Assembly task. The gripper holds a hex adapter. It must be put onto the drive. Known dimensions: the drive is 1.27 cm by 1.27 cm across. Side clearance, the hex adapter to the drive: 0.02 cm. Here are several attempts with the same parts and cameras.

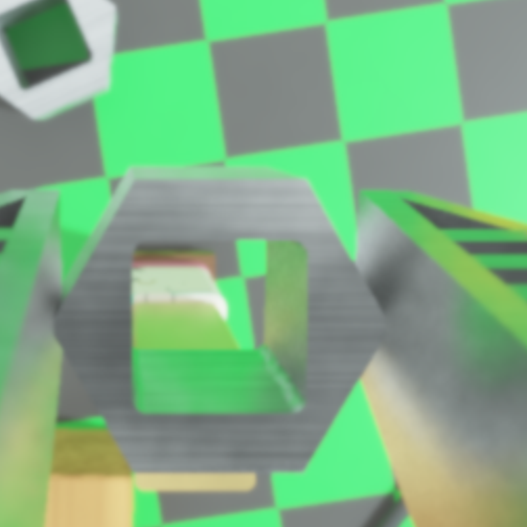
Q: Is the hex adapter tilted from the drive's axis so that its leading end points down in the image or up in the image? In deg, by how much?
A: up, 0.1 degrees

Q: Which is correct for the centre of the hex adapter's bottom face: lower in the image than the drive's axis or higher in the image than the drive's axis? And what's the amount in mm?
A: higher, 17.3 mm

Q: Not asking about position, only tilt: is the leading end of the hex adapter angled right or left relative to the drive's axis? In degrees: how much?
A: left, 0.4 degrees

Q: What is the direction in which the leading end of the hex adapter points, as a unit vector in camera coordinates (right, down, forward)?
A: [0.00, -0.06, 1.00]

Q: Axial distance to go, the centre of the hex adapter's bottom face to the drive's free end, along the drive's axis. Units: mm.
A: Hard to tell from nearly end-on: probably 8 to 23 mm. A side view would settle it.

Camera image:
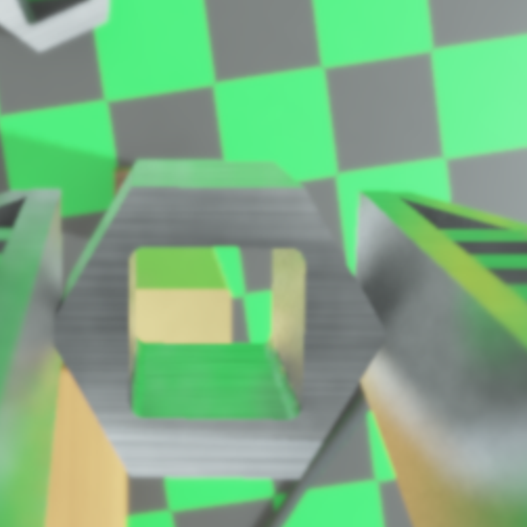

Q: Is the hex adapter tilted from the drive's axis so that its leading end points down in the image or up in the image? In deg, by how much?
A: down, 2.7 degrees

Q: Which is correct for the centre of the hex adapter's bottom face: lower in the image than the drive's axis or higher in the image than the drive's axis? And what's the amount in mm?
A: higher, 15.6 mm

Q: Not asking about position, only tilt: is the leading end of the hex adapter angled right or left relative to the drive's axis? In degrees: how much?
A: right, 1.7 degrees

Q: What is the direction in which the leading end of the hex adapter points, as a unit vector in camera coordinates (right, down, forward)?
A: [0.04, -0.10, 0.99]

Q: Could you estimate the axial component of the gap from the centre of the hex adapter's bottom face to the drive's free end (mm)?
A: 33.8 mm
